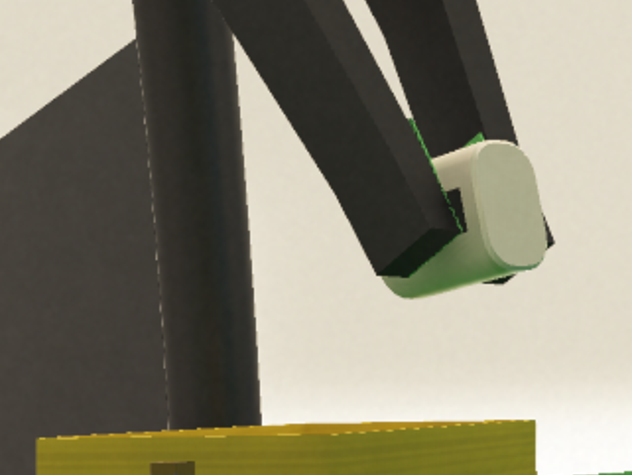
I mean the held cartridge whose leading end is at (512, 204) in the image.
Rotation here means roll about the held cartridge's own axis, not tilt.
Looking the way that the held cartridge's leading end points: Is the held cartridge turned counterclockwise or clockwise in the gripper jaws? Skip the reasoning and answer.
Clockwise

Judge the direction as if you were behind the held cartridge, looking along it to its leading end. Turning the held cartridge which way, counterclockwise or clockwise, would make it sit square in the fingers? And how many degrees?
Counterclockwise, 5°
